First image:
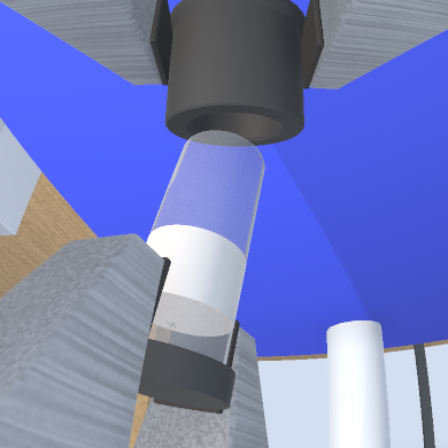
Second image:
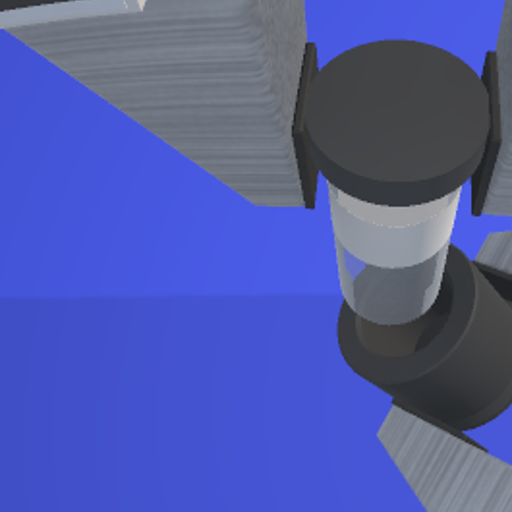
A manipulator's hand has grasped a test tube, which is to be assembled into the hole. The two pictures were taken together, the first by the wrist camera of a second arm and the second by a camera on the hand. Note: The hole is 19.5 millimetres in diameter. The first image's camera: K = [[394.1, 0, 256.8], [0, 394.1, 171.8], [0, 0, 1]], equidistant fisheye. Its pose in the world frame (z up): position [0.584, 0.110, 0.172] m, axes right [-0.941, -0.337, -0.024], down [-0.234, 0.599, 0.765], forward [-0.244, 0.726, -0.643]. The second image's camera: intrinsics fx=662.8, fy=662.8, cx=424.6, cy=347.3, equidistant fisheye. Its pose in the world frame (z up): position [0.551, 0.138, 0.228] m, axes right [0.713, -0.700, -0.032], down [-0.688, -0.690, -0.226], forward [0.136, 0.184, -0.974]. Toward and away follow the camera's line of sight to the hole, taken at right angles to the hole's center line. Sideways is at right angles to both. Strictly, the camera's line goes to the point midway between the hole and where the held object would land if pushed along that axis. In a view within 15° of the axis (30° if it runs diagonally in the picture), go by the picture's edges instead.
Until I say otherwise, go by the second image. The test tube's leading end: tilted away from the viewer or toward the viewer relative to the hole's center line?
Away
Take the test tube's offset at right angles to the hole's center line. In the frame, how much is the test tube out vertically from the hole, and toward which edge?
2.0 mm, toward the top edge
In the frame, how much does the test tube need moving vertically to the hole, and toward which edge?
2.0 mm, toward the bottom edge
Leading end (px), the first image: [224, 158]
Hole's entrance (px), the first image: [234, 129]
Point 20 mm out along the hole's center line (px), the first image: [232, 221]
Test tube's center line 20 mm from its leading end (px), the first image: [201, 236]
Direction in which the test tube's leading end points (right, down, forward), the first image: [0.15, -0.73, 0.67]
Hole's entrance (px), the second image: [403, 306]
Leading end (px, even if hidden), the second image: [390, 280]
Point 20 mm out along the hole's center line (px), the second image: [342, 253]
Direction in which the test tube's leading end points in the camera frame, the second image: [-0.07, 0.32, 0.95]
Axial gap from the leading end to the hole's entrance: 6.7 mm
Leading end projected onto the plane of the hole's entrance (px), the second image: [408, 297]
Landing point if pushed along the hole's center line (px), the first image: [224, 128]
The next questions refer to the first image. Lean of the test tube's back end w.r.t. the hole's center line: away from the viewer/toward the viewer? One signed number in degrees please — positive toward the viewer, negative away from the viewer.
+31
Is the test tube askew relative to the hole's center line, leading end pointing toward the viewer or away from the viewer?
Away
